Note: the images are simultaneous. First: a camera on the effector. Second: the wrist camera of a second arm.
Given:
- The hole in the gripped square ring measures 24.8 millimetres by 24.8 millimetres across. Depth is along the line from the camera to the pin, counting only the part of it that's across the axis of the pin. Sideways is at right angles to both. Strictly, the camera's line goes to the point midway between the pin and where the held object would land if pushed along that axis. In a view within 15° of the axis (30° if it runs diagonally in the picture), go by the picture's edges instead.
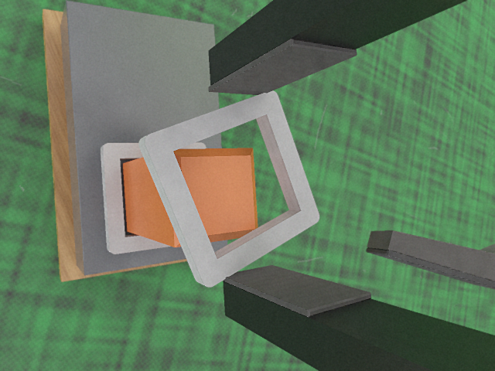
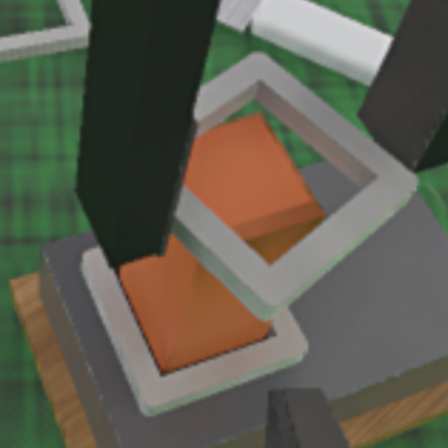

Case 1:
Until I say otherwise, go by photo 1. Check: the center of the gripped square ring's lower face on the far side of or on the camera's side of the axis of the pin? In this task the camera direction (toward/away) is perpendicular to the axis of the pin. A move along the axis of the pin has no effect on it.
Far side
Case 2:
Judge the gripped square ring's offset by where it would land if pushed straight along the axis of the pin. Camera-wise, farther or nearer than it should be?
Farther
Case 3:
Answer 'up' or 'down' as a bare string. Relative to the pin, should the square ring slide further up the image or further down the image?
down
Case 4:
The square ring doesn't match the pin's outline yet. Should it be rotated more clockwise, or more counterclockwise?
It should be rotated more clockwise.
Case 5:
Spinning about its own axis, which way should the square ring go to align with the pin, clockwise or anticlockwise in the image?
It should go clockwise.
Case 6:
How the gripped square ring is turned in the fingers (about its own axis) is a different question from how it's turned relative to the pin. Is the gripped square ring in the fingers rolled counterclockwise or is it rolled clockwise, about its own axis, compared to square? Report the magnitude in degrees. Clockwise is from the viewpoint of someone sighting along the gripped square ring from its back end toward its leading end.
20° counterclockwise
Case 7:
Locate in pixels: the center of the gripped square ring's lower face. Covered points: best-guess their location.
(232, 184)
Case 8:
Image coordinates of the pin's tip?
(219, 194)
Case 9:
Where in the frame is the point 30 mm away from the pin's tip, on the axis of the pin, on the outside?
(300, 194)
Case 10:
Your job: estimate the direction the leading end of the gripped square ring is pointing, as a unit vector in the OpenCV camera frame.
[-0.50, 0.02, 0.86]
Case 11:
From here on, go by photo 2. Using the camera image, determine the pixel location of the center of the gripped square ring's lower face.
(258, 184)
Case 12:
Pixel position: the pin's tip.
(235, 171)
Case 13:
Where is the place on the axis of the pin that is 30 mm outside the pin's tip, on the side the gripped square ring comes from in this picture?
(278, 40)
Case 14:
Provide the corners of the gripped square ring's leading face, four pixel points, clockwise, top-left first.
(103, 168), (252, 68), (411, 199), (264, 326)
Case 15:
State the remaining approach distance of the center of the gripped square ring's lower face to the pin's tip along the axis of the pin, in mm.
0.1 mm
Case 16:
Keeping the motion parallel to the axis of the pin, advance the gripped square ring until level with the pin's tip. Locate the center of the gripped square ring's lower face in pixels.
(257, 184)
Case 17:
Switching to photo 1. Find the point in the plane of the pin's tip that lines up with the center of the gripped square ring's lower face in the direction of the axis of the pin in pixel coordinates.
(232, 184)
